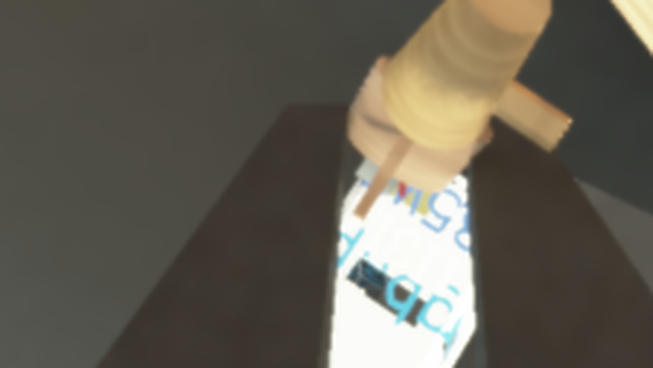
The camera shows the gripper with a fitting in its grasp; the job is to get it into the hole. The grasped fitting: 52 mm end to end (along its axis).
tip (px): x=379, y=174
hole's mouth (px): x=367, y=275
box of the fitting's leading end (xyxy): [355, 151, 402, 197]
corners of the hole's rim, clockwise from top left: x=359, y=253, x=391, y=274, x=375, y=298, x=344, y=277
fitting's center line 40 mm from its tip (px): x=470, y=49
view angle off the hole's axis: 16 deg
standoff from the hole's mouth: 24.4 mm
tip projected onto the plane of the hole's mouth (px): x=379, y=256
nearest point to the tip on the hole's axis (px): x=365, y=195
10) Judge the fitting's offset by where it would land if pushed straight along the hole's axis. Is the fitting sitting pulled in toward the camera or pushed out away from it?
Pushed out away from the camera, 2.0 mm.
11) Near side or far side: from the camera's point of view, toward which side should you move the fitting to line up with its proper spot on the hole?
Near side
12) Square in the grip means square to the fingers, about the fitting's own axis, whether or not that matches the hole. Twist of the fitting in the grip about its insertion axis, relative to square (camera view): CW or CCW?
CW
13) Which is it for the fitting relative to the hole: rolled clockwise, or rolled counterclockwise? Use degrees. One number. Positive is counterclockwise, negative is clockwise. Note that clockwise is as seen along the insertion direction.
1
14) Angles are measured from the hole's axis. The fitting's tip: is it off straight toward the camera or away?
Away, by 7°.
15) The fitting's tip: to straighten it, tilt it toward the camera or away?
Toward, by 7°.
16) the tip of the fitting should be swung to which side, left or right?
right
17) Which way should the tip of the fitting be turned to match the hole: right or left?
Right
